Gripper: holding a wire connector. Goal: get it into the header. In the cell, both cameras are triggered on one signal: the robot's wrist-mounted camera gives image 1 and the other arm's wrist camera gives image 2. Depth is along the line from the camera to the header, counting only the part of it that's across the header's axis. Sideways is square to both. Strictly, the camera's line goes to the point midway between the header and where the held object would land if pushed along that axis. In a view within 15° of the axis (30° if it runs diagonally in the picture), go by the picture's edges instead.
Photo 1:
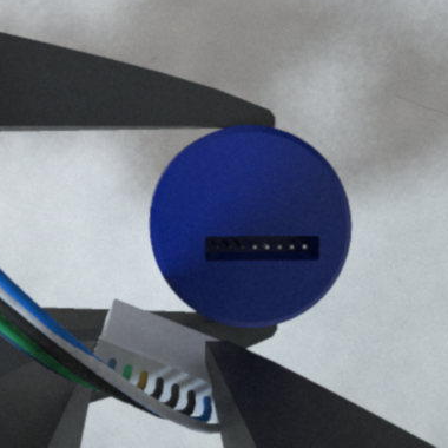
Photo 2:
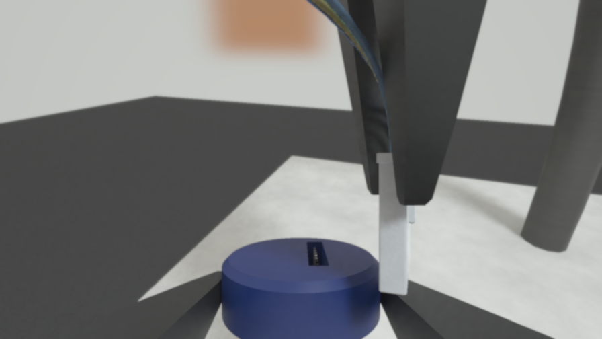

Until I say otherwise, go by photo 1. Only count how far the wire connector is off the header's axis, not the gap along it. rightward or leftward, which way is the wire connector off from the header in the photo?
leftward

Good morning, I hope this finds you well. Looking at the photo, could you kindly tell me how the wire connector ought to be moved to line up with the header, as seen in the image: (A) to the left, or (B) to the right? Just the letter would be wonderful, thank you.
B

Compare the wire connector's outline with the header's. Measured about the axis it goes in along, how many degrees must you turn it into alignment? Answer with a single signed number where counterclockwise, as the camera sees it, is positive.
+22 degrees

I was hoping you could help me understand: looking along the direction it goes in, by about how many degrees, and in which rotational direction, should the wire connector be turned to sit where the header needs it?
22° counterclockwise

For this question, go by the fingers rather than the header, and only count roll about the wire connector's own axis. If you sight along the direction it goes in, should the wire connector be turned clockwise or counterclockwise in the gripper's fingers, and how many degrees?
Counterclockwise, 22 degrees

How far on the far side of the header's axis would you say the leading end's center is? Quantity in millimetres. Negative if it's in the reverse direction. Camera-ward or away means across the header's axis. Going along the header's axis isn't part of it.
6.2

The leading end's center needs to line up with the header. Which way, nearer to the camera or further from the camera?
nearer

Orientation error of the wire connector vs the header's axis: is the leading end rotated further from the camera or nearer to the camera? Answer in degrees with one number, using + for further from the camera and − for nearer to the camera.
0
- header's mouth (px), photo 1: x=262, y=248
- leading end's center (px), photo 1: x=163, y=330
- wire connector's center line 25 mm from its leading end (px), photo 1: x=166, y=375
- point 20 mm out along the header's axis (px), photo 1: x=284, y=265
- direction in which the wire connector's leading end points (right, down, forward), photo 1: [0.00, 0.02, 1.00]
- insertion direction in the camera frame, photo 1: [0.00, 0.02, 1.00]
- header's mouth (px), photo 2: x=316, y=252
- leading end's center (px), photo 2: x=396, y=272
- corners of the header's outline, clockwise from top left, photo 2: x=306, y=241, x=322, y=241, x=329, y=266, x=308, y=266
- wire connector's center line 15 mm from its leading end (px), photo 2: x=396, y=211
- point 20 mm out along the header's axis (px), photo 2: x=316, y=191
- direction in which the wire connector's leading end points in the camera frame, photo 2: [0.00, 1.00, 0.00]
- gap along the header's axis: 1.9 mm
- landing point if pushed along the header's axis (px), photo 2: x=396, y=279
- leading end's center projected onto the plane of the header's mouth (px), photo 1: x=163, y=327

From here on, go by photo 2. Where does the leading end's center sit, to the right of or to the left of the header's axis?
right

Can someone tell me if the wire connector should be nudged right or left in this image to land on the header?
It should be nudged left.

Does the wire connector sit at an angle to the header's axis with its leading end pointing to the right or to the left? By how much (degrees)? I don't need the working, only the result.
0 degrees
